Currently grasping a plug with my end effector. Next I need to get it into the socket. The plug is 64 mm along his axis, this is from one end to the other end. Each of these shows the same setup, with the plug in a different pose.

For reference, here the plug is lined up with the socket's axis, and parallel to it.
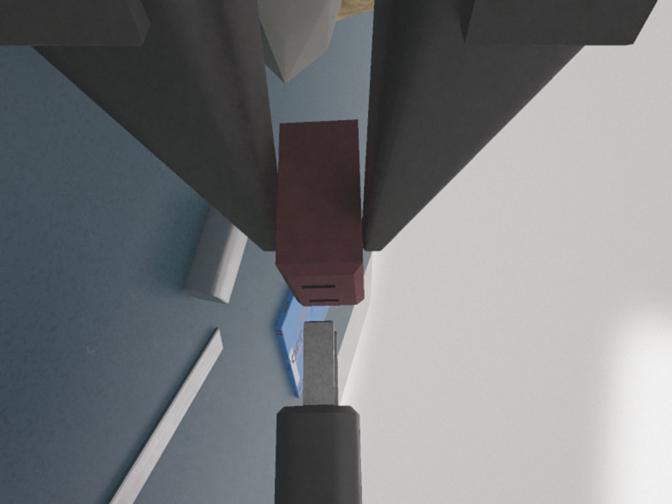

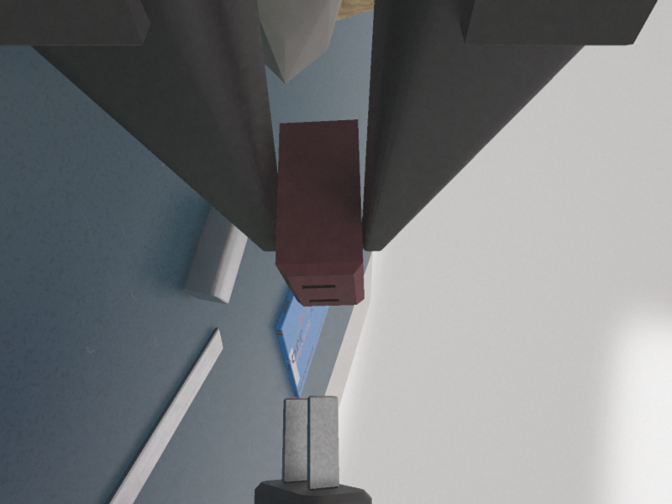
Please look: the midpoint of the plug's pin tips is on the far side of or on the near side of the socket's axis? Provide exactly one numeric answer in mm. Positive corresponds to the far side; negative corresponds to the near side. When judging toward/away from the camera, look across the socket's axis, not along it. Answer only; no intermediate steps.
1.1
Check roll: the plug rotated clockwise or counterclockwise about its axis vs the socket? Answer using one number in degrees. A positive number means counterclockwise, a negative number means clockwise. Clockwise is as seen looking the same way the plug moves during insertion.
-32
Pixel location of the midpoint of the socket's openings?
(321, 294)
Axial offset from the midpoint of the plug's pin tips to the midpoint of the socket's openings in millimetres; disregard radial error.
22.6 mm

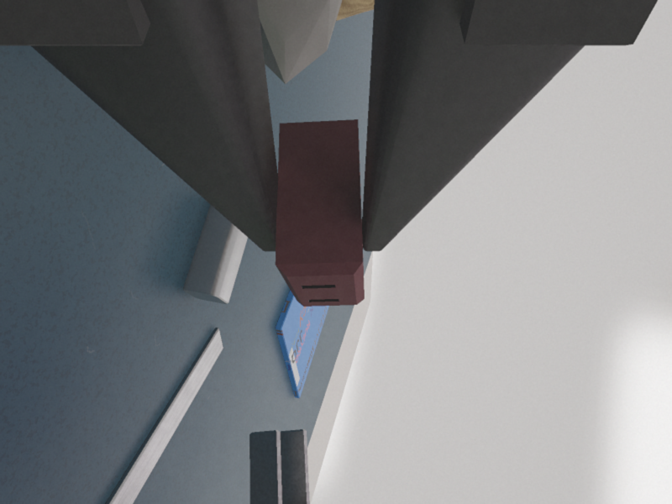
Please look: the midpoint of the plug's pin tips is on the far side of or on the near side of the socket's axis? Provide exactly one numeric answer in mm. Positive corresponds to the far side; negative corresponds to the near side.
4.7
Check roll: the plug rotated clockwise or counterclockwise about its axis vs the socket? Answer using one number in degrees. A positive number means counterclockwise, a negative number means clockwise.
18
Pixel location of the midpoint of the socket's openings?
(321, 294)
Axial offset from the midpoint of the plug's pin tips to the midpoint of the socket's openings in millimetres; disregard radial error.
29.3 mm

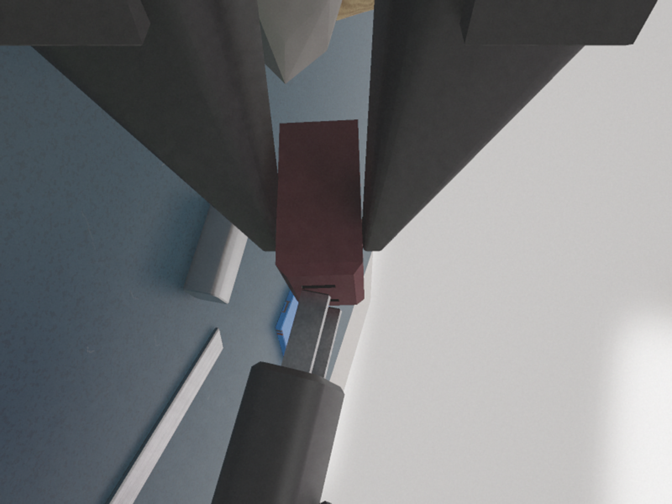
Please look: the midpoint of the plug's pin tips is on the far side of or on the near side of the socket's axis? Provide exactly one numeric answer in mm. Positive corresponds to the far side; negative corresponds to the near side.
0.2
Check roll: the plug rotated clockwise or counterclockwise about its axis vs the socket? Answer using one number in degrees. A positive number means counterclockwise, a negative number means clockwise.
8
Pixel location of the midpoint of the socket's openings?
(321, 294)
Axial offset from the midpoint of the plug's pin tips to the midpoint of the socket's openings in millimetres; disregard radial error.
1.3 mm

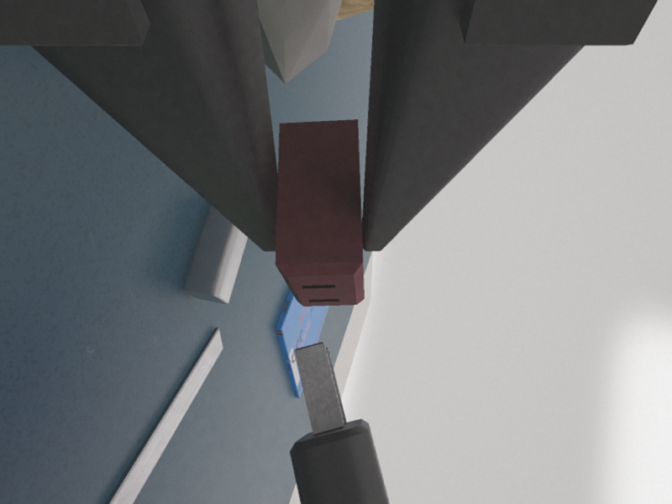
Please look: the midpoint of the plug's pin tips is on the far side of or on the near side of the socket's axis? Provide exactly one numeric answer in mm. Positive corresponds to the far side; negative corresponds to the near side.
-0.8
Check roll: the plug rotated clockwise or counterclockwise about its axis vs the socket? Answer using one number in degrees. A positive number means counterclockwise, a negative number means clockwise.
0
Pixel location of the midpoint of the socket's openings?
(321, 294)
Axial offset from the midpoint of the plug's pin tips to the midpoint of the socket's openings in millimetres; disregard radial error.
12.4 mm
